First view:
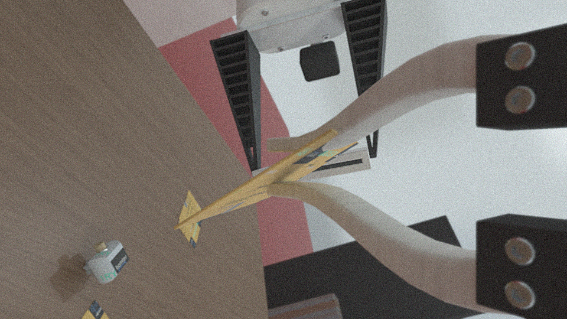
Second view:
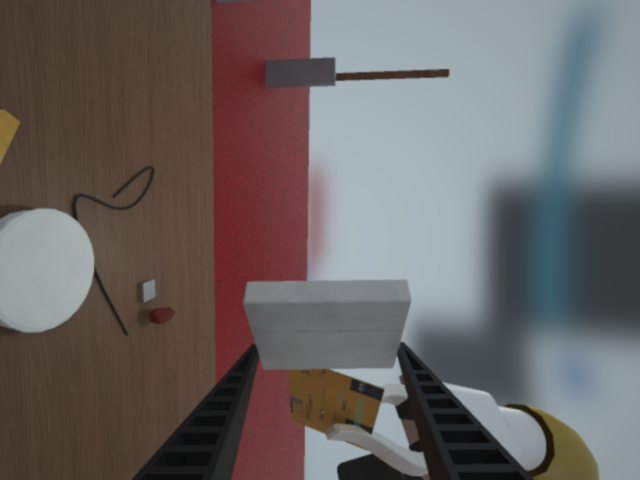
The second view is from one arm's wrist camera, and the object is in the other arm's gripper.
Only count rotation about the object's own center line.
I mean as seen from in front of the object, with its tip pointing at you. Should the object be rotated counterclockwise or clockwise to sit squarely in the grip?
counterclockwise

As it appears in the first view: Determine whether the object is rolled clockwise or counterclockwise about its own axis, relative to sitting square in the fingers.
counterclockwise

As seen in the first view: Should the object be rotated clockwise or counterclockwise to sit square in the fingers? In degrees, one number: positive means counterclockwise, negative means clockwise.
-31

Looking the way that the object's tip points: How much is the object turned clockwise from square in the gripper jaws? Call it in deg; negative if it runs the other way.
-31
